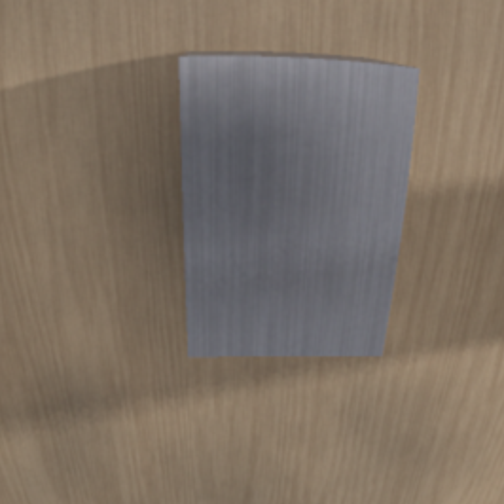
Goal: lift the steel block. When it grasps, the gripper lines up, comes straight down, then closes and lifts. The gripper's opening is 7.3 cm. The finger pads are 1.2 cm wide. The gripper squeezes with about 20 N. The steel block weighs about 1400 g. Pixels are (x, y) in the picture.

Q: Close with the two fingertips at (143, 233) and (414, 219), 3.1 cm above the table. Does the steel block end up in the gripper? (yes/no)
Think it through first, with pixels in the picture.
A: Way in: clear.
The fingers overlap it by 1.7 cm from their tips.
Width at the pads: 5.2 cm
Once gripped, the pads press on it about 5° from head-on.
Weight: about 1400 g
Center of mass: (283, 192), 0.7 cm horizontally from the middle of where it's gripped
The pads can hold that.
Answer: yes
